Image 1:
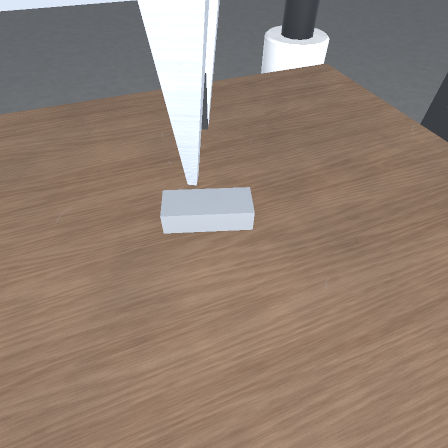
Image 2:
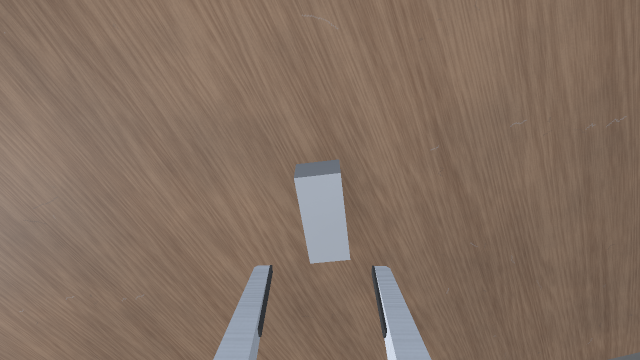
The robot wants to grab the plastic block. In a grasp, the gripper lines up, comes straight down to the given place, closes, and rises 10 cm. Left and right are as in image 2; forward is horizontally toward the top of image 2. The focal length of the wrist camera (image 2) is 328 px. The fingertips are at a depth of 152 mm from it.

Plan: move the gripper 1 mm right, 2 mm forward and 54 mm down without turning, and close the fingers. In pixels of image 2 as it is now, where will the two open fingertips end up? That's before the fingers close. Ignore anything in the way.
[286, 202] and [362, 203]

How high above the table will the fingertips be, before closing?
4 mm

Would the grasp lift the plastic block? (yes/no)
yes

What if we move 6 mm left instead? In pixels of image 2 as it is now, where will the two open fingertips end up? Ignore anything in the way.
[259, 268] and [358, 269]
